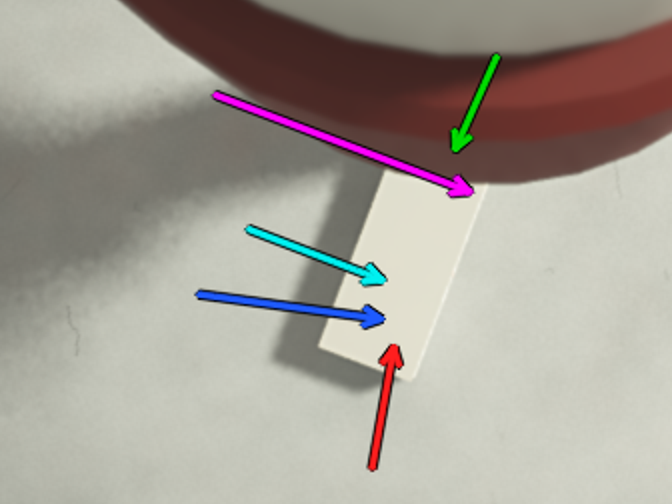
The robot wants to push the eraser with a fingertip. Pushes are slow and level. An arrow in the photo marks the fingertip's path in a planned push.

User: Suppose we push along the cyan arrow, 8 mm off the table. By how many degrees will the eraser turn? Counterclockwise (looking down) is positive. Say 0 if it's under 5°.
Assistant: 33
